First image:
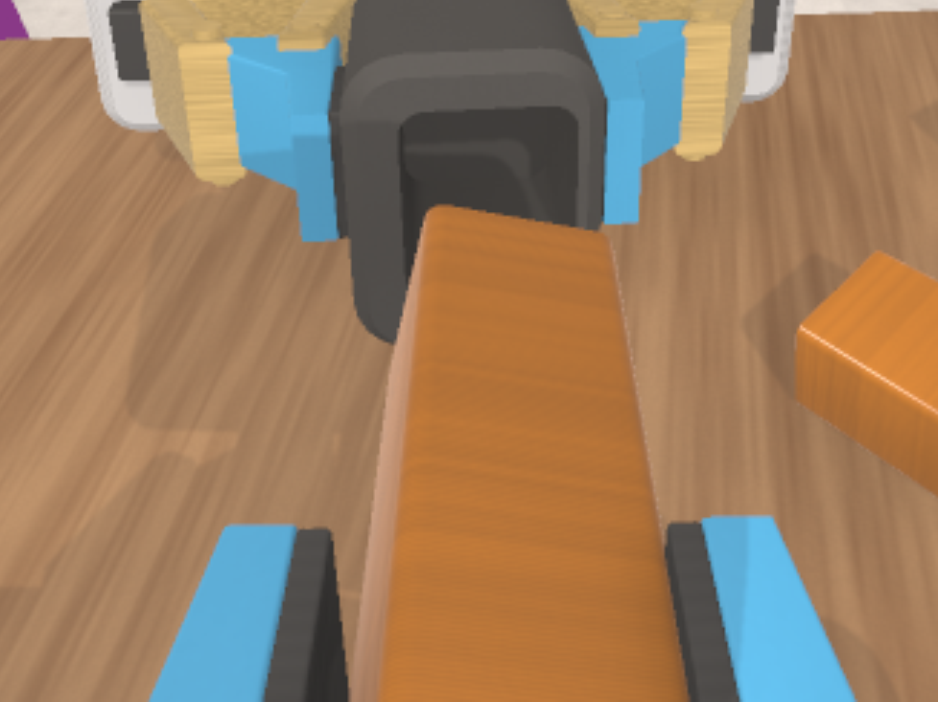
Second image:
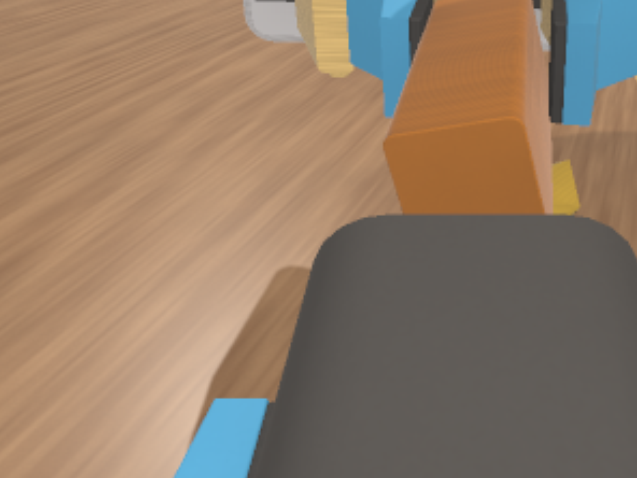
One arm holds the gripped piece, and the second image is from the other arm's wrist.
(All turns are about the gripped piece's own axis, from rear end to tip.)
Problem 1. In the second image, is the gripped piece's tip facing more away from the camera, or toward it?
Toward

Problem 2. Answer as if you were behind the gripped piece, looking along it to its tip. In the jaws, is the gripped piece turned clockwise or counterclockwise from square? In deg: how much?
Clockwise, 13 degrees
